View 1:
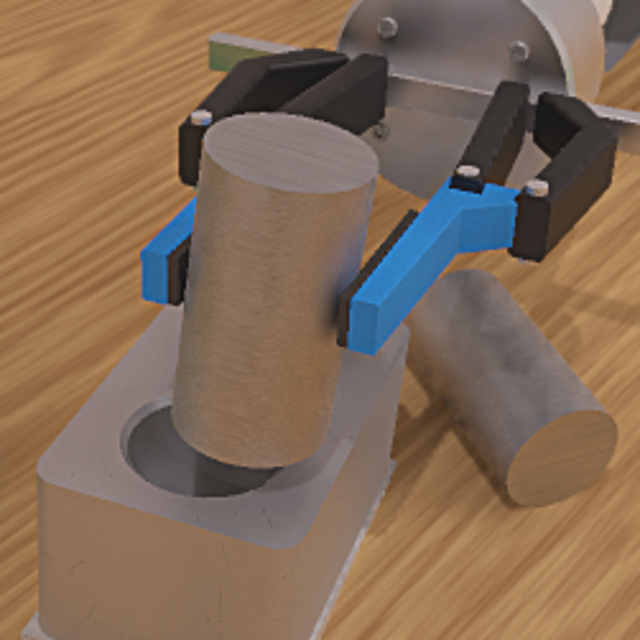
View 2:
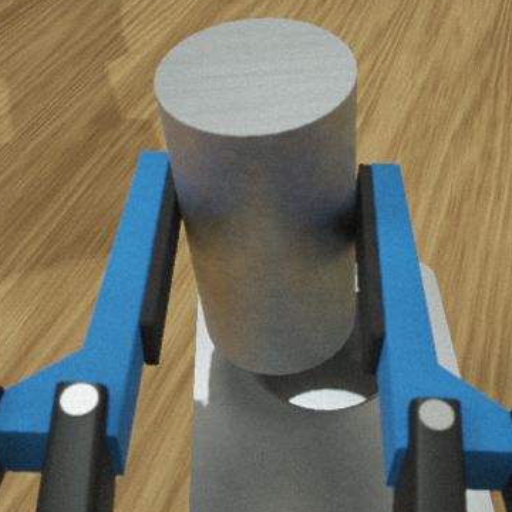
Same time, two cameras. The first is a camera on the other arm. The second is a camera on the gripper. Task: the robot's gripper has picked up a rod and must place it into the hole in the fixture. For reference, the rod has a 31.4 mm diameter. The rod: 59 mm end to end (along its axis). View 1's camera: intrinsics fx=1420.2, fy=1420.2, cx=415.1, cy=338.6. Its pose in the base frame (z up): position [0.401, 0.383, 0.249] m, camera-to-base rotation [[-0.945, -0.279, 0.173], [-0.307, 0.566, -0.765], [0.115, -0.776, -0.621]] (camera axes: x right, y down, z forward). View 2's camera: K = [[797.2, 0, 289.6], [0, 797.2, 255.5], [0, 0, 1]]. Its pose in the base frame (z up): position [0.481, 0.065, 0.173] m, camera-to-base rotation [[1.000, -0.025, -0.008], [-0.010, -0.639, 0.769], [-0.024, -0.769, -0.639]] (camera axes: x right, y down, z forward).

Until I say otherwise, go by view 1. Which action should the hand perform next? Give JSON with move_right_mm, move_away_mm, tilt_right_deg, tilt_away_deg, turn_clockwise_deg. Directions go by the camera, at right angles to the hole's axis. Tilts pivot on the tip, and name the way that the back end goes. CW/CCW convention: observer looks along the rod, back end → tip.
{"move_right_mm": -8.6, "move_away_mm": 4.0, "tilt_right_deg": -3, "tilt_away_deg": -2, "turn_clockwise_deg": 0}
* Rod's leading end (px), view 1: (250, 418)
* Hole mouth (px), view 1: (206, 441)
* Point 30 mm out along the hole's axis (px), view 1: (214, 320)
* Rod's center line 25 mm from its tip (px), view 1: (267, 312)
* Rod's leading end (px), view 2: (280, 312)
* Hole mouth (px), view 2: (324, 344)
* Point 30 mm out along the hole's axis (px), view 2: (326, 244)
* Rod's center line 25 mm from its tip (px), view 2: (271, 227)
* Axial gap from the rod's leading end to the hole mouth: 10 mm
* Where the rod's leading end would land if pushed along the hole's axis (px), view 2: (281, 342)
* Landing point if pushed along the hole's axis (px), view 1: (247, 457)
